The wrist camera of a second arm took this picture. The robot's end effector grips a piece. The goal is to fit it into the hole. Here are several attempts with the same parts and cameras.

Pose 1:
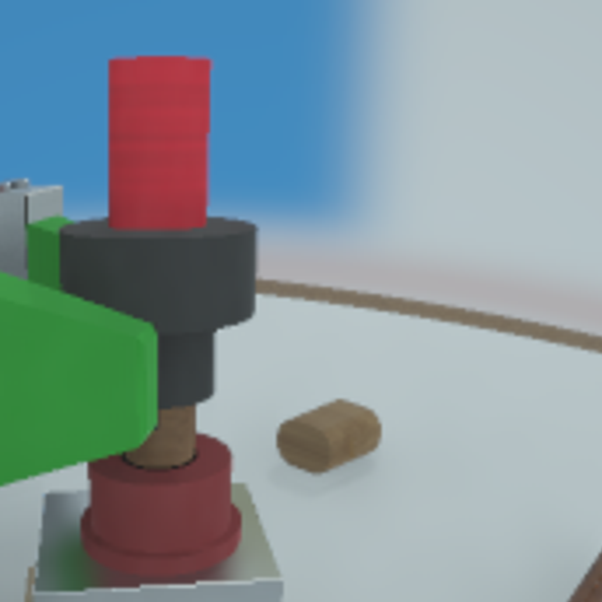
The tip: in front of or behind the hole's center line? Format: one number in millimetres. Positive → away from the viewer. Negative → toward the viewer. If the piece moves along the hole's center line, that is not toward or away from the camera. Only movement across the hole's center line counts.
0.0

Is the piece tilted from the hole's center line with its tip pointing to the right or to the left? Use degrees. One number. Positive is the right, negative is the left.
0

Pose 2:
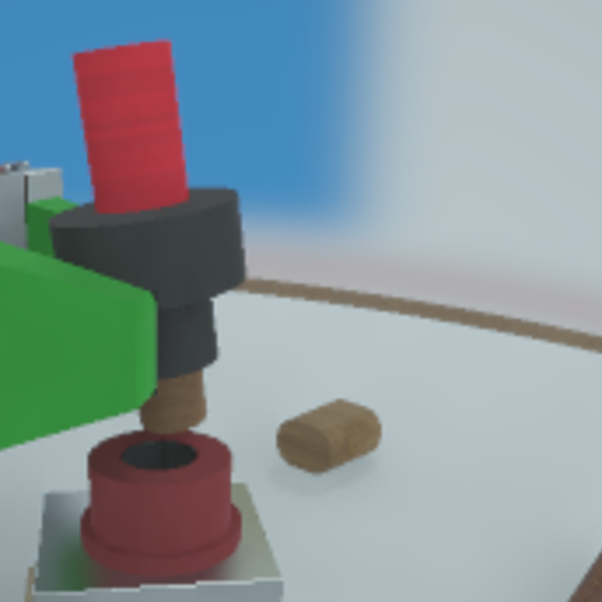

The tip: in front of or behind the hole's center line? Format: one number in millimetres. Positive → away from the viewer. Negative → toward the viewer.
+8.3

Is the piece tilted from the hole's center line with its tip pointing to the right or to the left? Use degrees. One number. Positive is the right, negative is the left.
+8

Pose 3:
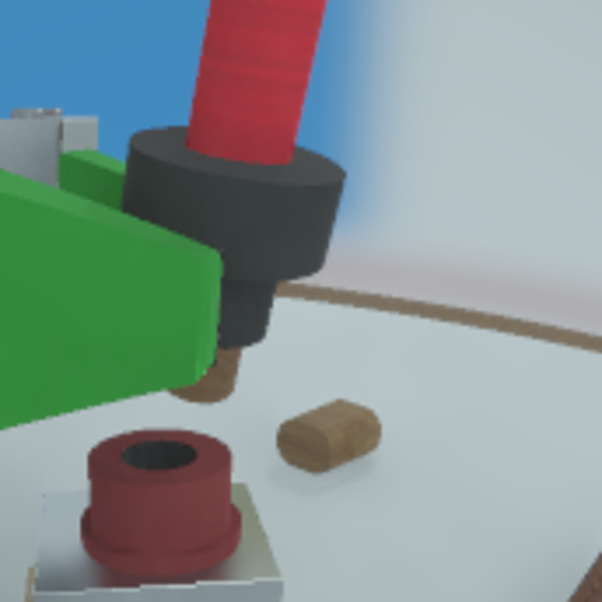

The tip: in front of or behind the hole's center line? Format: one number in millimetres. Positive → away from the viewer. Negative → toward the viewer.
-2.5

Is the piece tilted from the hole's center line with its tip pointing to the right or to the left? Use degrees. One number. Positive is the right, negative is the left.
-7

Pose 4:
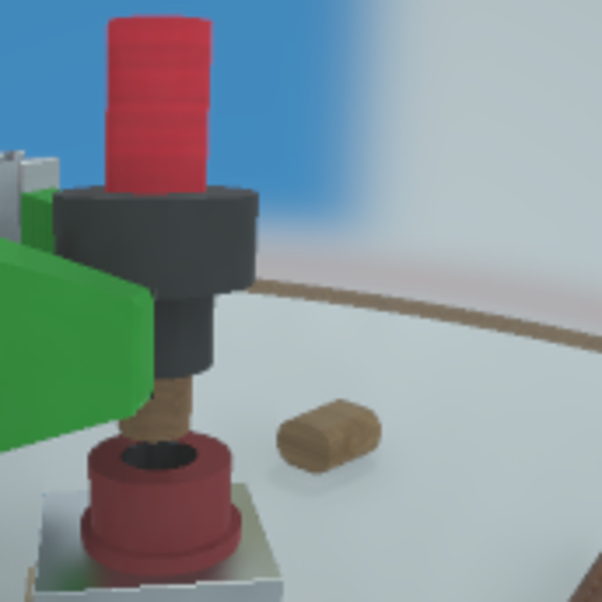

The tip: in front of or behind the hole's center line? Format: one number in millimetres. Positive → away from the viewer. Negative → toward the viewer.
-3.0

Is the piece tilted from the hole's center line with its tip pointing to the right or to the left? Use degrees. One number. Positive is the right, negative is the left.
-1

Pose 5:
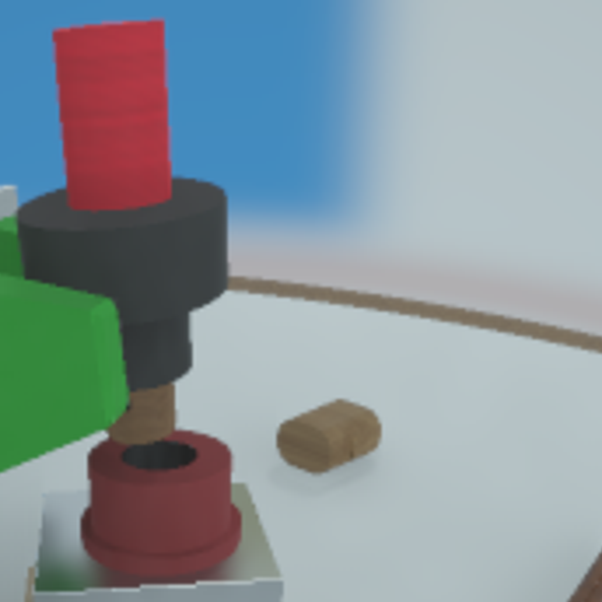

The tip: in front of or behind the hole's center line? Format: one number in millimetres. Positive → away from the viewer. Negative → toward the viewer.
-0.6

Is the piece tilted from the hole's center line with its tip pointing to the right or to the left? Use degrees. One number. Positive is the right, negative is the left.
+4

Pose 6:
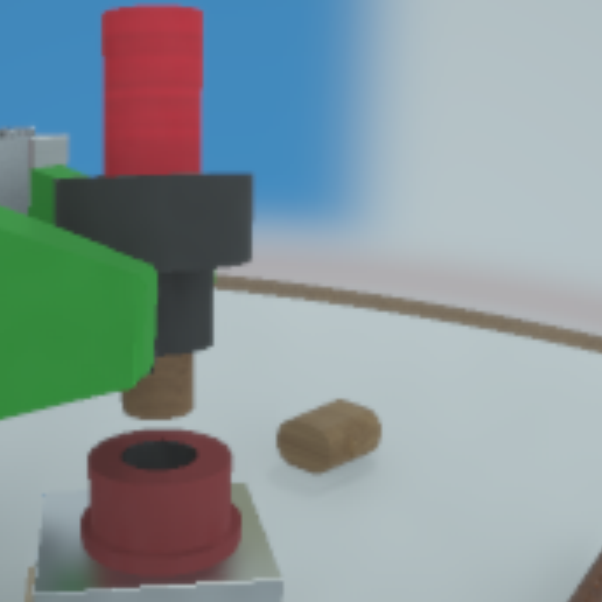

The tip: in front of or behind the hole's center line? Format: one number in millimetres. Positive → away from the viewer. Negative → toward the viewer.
-0.1

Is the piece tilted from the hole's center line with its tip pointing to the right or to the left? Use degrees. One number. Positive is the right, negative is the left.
+1

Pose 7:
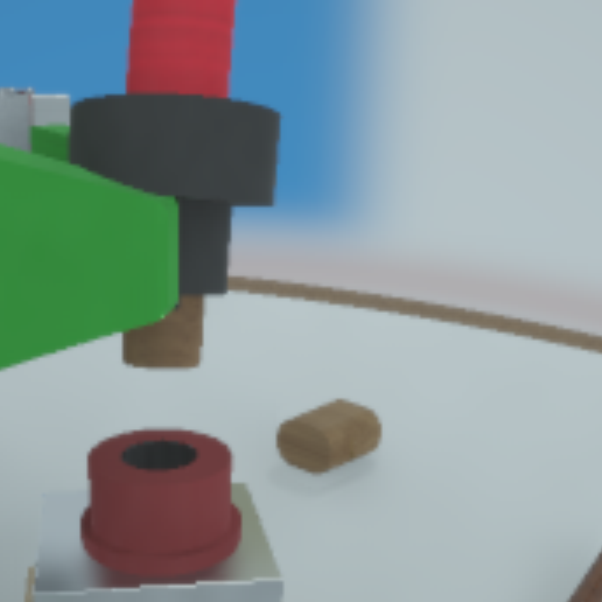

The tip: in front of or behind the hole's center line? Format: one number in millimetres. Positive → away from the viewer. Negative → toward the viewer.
-7.8

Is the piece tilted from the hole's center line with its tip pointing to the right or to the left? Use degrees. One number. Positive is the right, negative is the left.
-3

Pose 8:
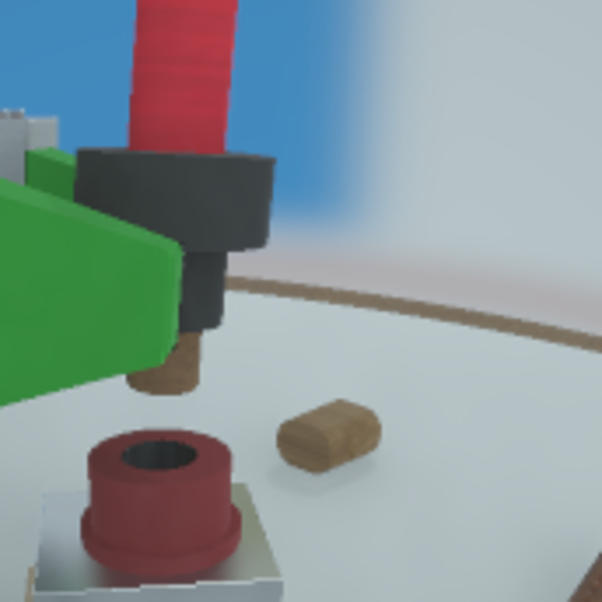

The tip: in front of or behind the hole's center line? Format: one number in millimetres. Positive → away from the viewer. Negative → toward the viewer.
+2.1

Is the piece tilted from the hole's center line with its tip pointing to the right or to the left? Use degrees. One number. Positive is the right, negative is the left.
-3
